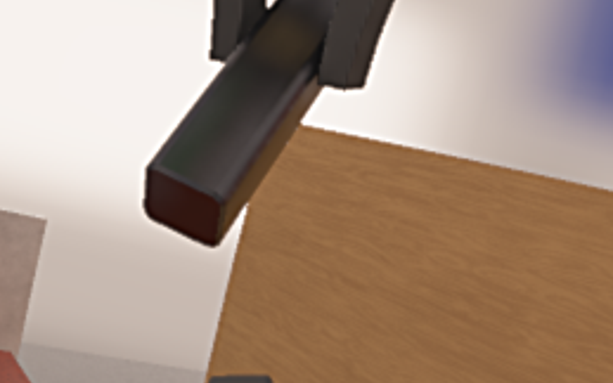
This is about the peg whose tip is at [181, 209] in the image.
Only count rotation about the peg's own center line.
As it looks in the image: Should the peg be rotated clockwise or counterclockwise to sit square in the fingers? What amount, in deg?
Counterclockwise, 15°

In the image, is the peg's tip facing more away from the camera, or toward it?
Toward
